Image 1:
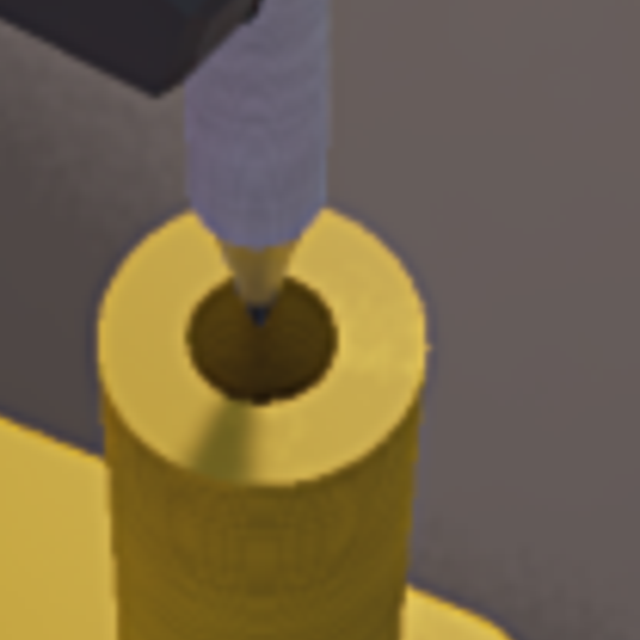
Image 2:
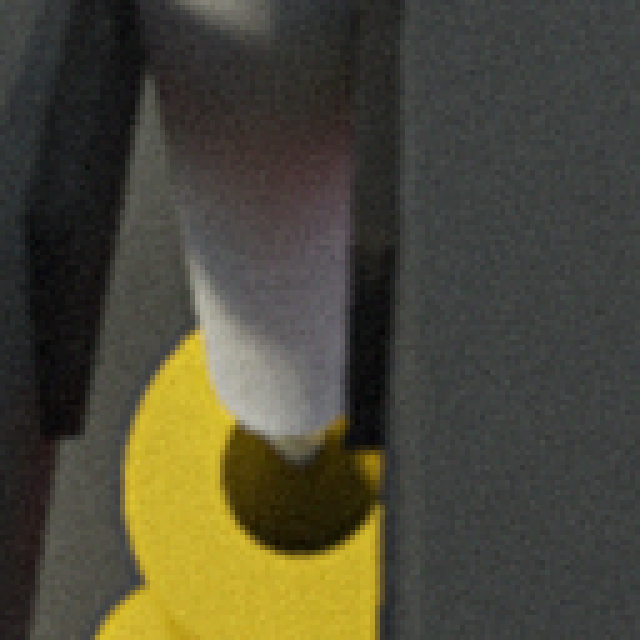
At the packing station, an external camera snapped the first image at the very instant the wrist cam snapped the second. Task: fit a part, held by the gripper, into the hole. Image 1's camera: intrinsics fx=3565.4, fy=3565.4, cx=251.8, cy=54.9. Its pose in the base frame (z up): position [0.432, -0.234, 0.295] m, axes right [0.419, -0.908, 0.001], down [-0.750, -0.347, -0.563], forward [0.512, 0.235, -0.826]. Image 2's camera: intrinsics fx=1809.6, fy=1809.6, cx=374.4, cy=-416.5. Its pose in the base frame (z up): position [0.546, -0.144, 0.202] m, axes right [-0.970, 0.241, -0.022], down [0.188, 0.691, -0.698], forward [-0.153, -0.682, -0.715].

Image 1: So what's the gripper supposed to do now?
It's lined up and straight, so guide it straight in.
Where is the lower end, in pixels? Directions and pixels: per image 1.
(258, 320)
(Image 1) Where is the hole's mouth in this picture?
(262, 337)
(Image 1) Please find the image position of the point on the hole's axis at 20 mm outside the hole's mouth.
(263, 182)
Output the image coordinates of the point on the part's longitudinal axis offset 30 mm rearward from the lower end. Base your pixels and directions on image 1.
(256, 78)
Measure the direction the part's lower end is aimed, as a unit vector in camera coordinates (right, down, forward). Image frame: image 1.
[0.01, 0.56, 0.83]
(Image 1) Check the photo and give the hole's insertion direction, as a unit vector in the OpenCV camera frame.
[0.00, 0.56, 0.83]
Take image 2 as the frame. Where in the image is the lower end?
(301, 460)
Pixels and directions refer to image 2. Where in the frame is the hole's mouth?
(303, 466)
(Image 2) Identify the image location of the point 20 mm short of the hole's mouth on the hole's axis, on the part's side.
(285, 340)
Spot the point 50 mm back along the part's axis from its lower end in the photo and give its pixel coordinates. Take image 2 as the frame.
(254, 47)
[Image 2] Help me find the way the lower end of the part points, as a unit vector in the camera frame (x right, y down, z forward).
[0.01, 0.70, 0.72]
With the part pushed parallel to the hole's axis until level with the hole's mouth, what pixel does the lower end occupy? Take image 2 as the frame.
(303, 471)
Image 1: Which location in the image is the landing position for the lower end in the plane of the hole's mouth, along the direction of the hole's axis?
(258, 335)
